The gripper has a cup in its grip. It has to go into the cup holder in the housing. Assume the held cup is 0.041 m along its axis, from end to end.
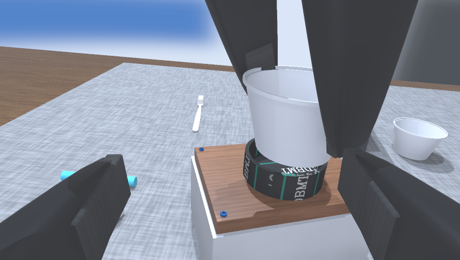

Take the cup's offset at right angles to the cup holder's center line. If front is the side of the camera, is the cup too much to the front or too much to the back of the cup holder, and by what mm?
Too much to the front, 37.0 mm.

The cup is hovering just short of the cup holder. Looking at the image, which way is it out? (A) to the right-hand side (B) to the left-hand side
A
